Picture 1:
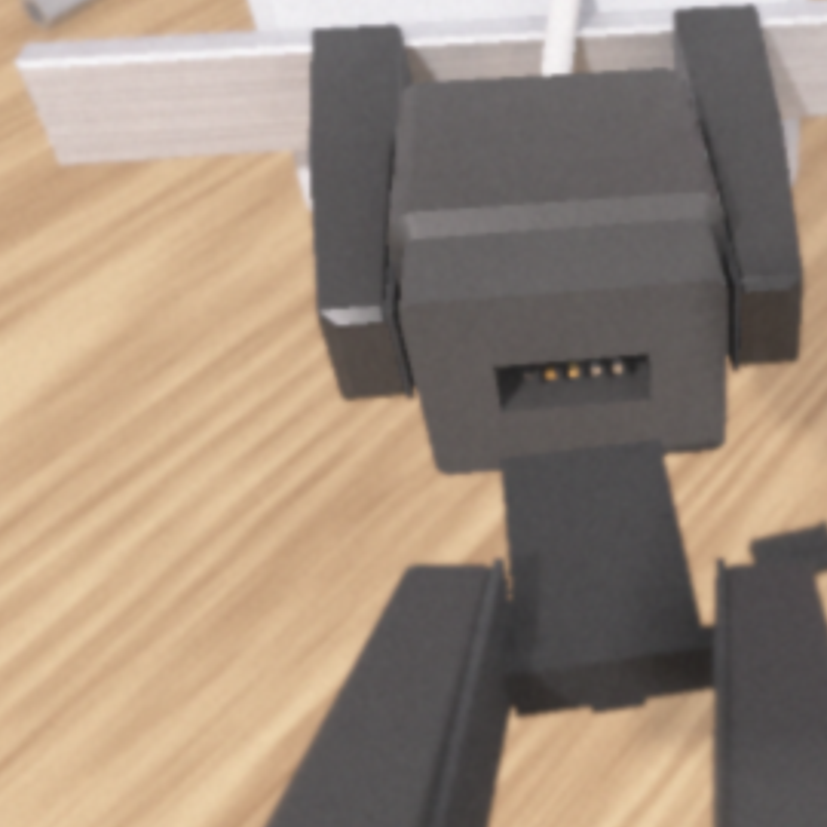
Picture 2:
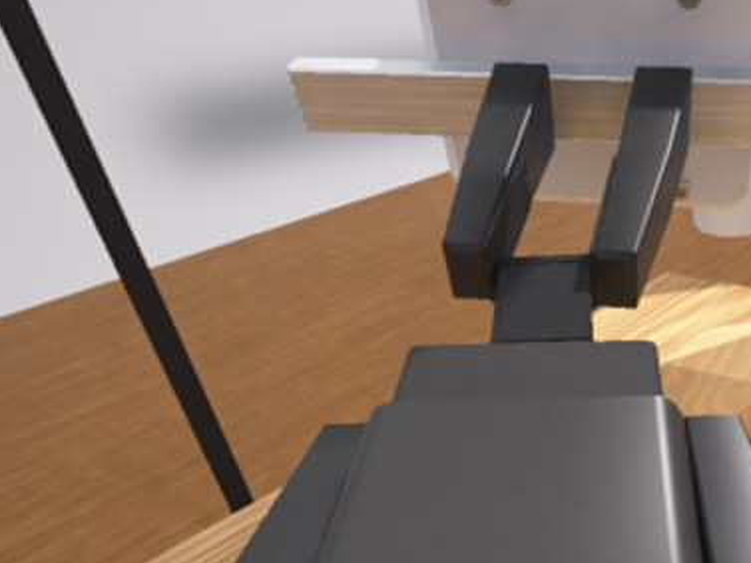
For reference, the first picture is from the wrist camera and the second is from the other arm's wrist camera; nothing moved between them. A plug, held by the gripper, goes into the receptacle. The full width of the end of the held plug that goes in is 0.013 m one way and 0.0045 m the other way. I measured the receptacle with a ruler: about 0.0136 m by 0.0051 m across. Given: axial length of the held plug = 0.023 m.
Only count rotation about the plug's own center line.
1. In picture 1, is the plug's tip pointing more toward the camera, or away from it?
Away
